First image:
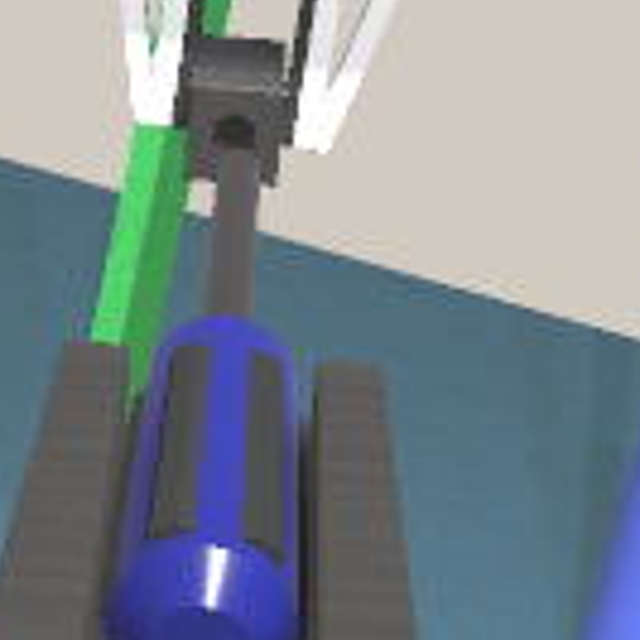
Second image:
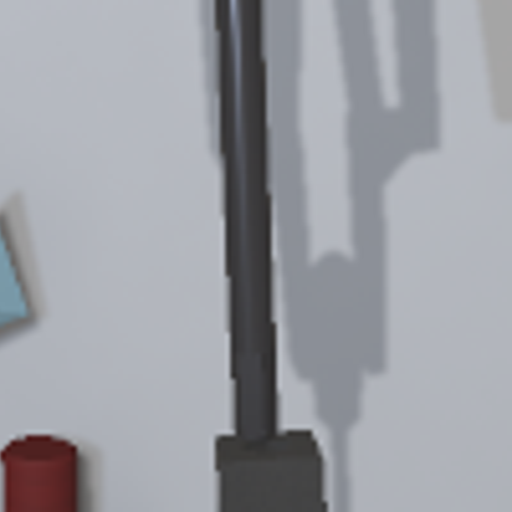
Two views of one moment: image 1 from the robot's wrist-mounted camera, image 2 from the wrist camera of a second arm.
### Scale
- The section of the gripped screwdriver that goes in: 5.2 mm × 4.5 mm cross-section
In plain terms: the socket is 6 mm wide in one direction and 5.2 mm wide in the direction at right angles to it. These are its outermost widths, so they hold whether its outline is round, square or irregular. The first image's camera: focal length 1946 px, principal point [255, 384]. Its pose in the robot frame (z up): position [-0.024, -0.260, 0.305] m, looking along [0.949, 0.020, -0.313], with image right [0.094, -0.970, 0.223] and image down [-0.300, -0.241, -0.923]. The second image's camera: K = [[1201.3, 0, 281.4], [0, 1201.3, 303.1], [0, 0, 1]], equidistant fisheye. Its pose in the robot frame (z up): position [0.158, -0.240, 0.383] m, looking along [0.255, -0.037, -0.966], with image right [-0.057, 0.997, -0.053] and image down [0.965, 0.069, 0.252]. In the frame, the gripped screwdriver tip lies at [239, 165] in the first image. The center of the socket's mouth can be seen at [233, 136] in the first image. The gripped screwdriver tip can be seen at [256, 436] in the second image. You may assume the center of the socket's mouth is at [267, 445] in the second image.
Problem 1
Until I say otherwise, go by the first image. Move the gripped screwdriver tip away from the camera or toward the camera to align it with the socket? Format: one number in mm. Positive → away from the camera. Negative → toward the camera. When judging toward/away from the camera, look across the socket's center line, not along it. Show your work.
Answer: The first image: tip at [239, 165], socket at [233, 136]
The second image: tip at [256, 436], socket at [267, 445]
Let g be the gap along the axis, d the offset away from the first image's camera, and s the offset to the right in the first image
s ≈ 0.9 mm
In the first image it looks 3.5 mm out along the axis: 0.29 g + 0.96 d - 0.01 s = 3.5
In the second image it looks 1.1 mm out along the axis: 0.96 g + 0.27 d - 0.02 s = 1.1
Solving: g = 0.1 mm, d = 3.6 mm
Final answer: -3.6
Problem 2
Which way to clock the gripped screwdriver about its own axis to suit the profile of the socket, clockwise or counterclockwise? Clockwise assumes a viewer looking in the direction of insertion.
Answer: clockwise
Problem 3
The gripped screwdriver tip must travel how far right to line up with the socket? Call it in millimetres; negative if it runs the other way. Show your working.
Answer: Tip at [239, 165], socket at [233, 136]
Gap along the axis ≈ 0.2 mm
Pushed straight in, it lands at [239, 165]
Its miss has a component of 7.8 px right
Scale that way ≈ 8.29 px/mm
Offset = 7.8 / 8.29 = 0.9 mm
Final answer: -0.9
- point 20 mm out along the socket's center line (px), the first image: [228, 189]
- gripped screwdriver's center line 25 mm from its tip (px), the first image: [233, 236]
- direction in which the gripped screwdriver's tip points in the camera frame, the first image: [0.02, -0.41, 0.91]
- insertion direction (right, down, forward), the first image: [0.02, -0.41, 0.91]
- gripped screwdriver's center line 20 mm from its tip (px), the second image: [249, 261]
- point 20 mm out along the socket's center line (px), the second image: [259, 266]
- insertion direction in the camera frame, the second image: [0.04, 0.99, 0.15]
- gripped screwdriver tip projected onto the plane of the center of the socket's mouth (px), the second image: [256, 437]
